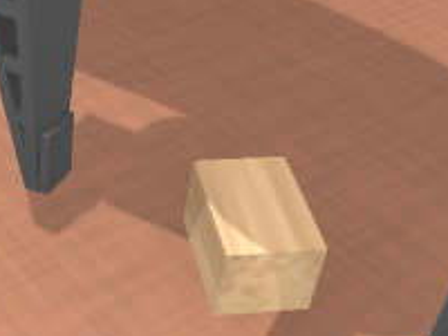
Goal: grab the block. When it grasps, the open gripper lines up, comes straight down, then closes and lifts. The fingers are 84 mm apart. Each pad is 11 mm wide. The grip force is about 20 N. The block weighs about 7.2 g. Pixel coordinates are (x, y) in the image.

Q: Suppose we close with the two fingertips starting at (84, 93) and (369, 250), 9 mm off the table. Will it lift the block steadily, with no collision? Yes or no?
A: No
